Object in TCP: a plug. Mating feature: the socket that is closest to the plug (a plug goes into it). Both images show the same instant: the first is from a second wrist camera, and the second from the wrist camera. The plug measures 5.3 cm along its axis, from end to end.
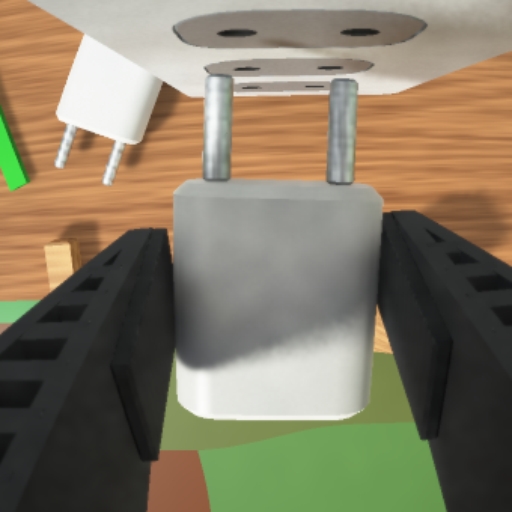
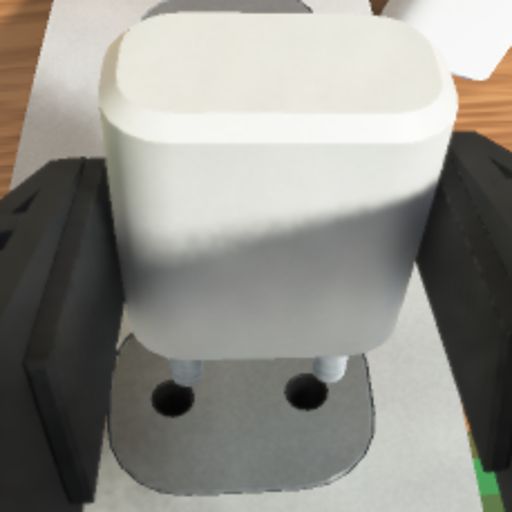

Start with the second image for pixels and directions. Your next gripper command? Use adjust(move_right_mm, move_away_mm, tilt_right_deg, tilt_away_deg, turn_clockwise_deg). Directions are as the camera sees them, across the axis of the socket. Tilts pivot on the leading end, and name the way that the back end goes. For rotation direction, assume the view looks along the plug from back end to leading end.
adjust(-2.7, 0.7, -3, 0, 0)
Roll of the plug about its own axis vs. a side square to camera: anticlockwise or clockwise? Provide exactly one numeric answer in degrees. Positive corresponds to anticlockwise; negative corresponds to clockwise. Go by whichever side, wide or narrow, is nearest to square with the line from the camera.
6
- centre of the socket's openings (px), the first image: (299, 31)
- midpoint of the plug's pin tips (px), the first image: (282, 76)
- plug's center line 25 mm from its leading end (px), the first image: (276, 238)
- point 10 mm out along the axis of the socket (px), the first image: (300, 95)
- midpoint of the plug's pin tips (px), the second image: (257, 373)
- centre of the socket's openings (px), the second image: (239, 395)
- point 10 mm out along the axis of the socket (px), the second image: (236, 358)
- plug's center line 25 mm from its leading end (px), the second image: (265, 257)
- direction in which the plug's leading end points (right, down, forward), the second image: [-0.09, 0.67, 0.73]
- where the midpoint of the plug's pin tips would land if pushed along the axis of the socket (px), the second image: (259, 398)
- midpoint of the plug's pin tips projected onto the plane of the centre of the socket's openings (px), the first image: (281, 31)
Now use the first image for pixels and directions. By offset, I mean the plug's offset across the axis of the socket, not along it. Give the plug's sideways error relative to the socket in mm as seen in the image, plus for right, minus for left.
-2.7 mm
